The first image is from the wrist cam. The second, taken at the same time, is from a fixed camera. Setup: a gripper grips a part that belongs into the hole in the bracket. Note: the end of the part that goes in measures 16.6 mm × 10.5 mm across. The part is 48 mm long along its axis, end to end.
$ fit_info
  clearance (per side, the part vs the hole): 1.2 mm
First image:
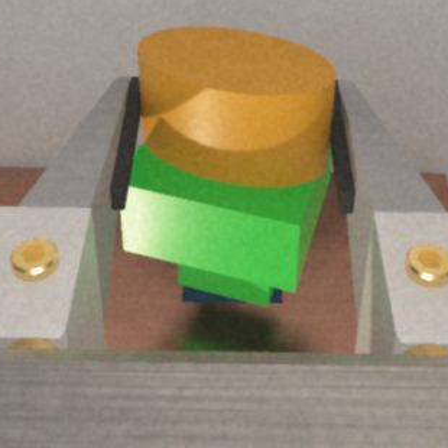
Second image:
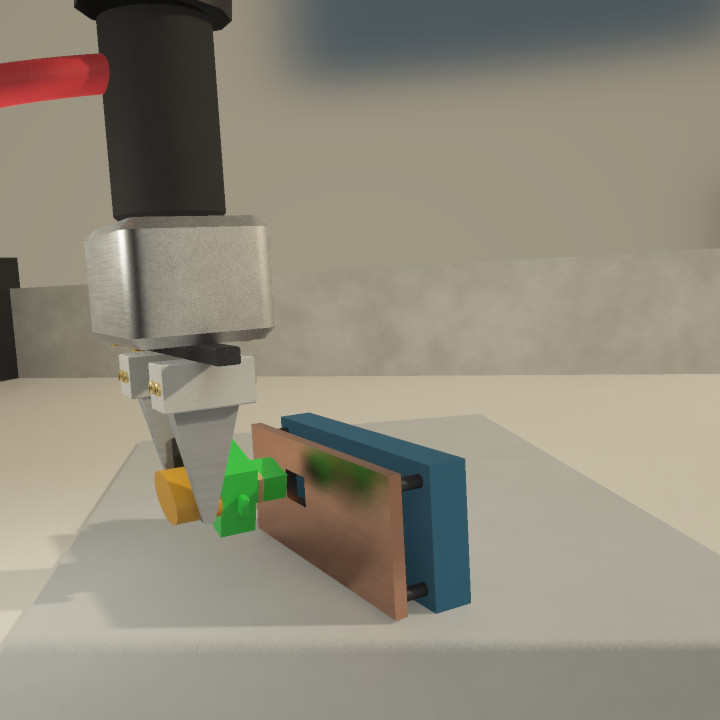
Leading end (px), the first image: (231, 274)
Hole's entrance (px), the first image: (232, 275)
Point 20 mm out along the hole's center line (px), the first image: (233, 199)
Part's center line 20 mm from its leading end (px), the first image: (232, 193)
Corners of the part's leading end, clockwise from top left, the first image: (199, 244), (280, 264), (266, 306), (181, 285)
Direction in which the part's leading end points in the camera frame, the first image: [-0.01, 0.85, 0.52]
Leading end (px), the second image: (278, 476)
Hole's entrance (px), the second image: (295, 487)
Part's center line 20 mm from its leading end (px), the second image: (233, 485)
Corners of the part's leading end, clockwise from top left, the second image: (272, 457), (287, 474), (286, 496), (271, 478)
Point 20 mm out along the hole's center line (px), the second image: (251, 496)
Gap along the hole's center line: 7.2 mm
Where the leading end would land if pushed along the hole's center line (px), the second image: (294, 473)
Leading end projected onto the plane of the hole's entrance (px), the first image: (231, 301)
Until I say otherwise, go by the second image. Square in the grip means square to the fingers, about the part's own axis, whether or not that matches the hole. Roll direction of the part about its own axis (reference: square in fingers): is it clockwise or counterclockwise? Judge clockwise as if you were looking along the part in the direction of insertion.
Clockwise
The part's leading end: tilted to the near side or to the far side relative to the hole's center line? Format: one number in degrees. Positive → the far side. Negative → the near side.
0
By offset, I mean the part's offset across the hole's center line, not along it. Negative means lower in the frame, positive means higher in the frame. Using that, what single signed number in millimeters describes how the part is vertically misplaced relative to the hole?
+5.9 mm
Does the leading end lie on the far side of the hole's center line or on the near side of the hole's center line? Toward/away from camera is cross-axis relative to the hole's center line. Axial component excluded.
Near side
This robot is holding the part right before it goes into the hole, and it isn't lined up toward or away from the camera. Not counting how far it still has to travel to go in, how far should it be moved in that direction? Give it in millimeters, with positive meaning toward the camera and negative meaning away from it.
-1.9 mm
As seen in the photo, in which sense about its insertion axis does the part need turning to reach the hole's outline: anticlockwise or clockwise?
anticlockwise
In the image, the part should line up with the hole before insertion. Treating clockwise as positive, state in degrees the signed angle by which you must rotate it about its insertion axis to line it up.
-17°
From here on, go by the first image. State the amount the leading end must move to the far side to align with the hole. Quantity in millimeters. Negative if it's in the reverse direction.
6.1
